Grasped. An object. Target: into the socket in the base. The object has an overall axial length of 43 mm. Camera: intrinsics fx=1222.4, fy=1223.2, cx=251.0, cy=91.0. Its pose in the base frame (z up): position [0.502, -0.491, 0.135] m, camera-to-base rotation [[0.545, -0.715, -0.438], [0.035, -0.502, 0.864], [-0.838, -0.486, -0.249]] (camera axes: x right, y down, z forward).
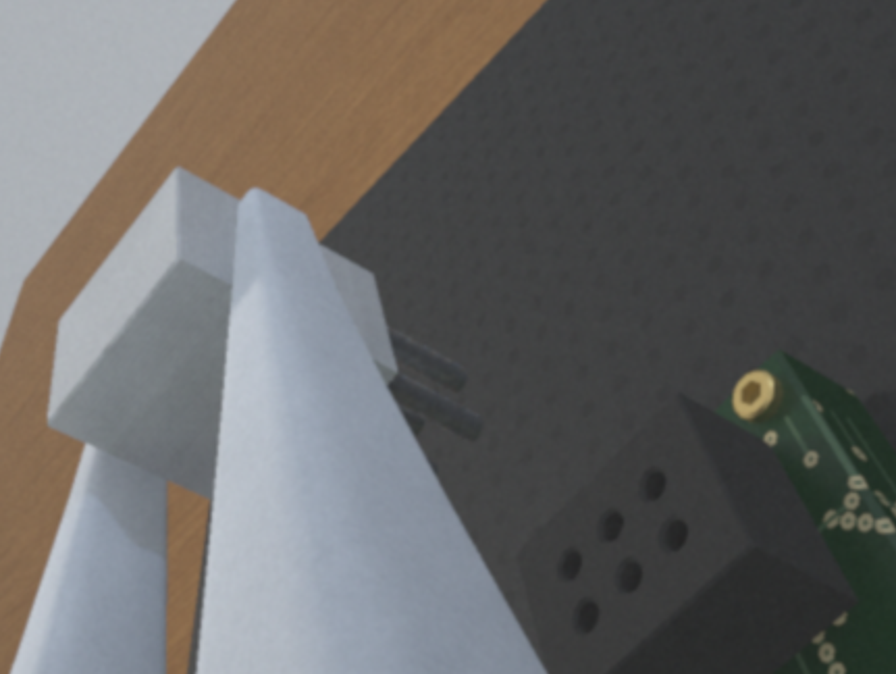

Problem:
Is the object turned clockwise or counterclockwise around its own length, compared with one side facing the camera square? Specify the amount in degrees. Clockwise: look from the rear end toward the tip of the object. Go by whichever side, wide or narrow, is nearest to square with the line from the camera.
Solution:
Clockwise, 34 degrees
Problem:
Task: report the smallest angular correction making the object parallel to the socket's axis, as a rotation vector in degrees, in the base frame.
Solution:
[-3, -2, 0]
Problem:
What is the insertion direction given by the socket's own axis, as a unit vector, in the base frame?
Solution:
[0.00, 0.00, -1.00]
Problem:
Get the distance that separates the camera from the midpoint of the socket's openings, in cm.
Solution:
16.7 cm
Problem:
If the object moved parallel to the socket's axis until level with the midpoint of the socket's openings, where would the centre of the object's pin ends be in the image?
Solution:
(618, 549)
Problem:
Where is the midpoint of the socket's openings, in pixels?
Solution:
(619, 549)
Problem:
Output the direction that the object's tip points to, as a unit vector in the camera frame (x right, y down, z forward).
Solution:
[0.82, 0.48, 0.31]
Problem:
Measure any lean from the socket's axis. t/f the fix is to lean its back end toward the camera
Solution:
false
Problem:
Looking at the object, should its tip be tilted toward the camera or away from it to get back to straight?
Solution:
toward
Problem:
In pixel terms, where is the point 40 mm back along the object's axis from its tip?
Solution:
(132, 302)
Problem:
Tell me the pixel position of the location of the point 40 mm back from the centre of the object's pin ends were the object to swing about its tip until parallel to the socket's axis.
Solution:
(128, 296)
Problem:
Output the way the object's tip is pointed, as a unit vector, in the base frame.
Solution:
[-0.03, 0.06, -1.00]
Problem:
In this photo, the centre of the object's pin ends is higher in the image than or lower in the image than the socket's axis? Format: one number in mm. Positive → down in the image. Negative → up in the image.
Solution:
0.0
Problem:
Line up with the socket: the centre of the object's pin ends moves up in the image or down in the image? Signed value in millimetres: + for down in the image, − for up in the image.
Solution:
0.0
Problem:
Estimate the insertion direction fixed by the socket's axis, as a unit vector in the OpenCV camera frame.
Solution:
[0.84, 0.49, 0.25]
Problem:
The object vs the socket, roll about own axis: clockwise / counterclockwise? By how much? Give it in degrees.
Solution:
0 degrees
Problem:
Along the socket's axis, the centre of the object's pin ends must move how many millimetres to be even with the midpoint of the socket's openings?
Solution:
30.0 mm
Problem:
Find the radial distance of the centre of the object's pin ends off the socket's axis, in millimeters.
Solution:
0.1 mm
